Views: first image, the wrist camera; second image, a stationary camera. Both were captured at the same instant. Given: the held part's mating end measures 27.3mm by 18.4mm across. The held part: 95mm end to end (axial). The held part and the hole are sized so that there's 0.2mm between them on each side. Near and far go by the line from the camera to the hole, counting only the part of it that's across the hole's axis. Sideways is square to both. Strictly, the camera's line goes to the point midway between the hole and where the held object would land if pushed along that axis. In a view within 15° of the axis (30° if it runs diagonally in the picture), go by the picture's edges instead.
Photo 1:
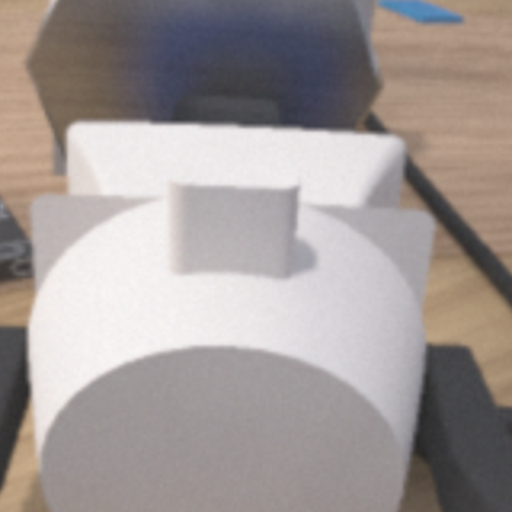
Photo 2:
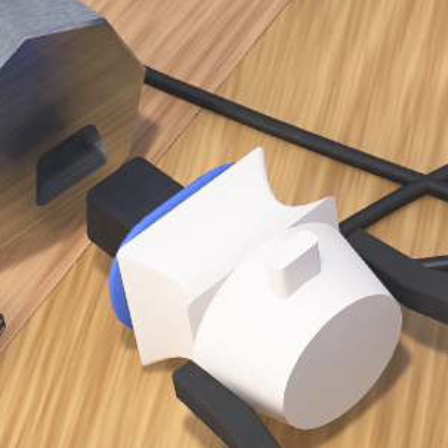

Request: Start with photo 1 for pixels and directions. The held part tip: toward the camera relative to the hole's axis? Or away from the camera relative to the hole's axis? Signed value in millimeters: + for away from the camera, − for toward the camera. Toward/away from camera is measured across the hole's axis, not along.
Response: 2.3
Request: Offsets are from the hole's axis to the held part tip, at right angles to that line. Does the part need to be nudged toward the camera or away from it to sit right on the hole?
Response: Toward it
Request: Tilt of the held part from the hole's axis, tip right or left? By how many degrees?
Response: 0°
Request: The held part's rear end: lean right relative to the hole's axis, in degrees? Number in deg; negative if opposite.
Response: 0
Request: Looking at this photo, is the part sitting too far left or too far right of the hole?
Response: It's sitting too far right.
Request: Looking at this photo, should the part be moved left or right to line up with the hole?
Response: It should be moved left.
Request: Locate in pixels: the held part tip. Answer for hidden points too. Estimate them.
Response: x=234, y=179
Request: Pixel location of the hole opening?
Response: x=225, y=137
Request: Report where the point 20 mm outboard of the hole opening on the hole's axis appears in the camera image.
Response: x=222, y=171
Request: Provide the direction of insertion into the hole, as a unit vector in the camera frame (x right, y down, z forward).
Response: [0.00, -0.59, 0.81]
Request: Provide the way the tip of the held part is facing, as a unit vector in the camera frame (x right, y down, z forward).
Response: [0.00, -0.59, 0.81]
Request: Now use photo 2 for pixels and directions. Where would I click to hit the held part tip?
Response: x=117, y=193
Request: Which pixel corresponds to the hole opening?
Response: x=69, y=162
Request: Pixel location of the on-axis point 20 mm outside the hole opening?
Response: x=112, y=194
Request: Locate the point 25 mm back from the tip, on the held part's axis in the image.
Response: x=173, y=235
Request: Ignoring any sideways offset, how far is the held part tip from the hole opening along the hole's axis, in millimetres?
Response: 18.7 mm
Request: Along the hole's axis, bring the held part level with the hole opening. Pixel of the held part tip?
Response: x=77, y=163
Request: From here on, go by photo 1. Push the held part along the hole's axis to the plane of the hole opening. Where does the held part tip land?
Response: x=236, y=147
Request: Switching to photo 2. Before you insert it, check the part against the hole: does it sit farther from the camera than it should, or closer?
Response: Farther
